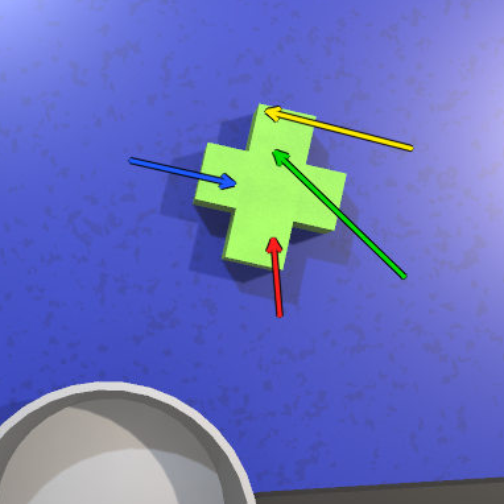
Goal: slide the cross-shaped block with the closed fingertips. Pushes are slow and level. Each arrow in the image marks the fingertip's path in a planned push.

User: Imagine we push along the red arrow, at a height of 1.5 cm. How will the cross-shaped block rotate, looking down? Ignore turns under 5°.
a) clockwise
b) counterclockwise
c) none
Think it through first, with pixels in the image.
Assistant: The push goes from (279, 315) to (273, 239).
In the image, it goes mostly up.
The center of mass is at (267, 189).
The push's line passes through the center of mass.
Pushing up, through the center of mass, slides it with almost no turn.
Answer: c
